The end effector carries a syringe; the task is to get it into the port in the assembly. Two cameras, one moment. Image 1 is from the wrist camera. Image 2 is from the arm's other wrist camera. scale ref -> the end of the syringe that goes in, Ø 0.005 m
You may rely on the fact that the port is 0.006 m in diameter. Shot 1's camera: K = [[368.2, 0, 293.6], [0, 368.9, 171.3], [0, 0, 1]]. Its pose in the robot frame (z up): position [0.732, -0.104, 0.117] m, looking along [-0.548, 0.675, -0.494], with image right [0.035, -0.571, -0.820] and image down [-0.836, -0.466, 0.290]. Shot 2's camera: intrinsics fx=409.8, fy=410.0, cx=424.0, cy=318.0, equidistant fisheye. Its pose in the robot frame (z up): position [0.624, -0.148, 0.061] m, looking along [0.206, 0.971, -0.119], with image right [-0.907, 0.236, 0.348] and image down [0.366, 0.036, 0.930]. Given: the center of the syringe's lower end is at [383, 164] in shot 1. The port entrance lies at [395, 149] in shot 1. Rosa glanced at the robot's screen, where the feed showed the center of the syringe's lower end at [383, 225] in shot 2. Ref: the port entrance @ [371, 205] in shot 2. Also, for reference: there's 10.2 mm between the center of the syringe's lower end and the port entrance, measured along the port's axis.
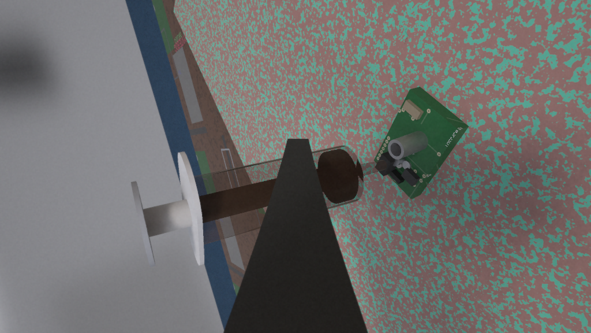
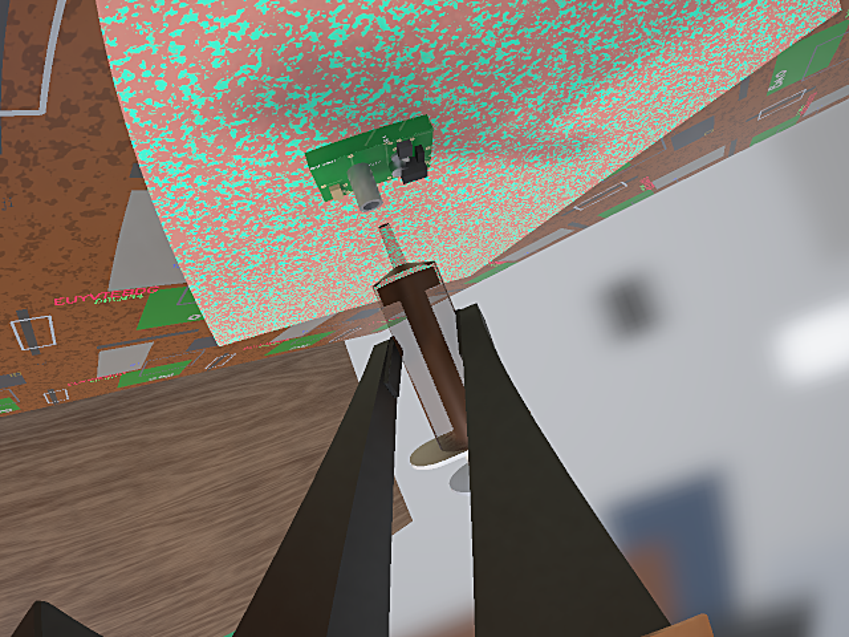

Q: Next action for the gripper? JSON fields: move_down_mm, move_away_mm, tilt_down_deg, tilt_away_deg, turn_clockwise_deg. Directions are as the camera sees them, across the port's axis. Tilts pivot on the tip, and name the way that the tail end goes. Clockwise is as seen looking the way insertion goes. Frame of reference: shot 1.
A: {"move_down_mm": -4.1, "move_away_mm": 0.8, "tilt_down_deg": 7, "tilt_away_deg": -7, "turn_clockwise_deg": 0}

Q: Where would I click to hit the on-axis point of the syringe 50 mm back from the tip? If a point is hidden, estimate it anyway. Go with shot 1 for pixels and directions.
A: [270, 192]

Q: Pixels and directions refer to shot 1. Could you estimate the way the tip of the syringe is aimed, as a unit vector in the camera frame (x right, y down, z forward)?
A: [0.90, -0.21, 0.38]

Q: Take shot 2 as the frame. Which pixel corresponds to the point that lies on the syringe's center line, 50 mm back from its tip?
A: [440, 363]

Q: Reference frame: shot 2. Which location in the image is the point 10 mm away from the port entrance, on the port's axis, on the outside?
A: [380, 230]

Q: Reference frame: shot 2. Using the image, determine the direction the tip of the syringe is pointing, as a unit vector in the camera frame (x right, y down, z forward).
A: [-0.38, -0.92, -0.04]

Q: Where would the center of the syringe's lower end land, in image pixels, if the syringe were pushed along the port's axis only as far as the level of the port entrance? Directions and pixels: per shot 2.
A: [374, 199]

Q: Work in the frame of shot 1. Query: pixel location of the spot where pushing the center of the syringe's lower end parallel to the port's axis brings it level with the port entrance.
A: [400, 158]

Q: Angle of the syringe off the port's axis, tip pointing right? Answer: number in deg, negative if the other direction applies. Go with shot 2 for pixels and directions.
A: -2
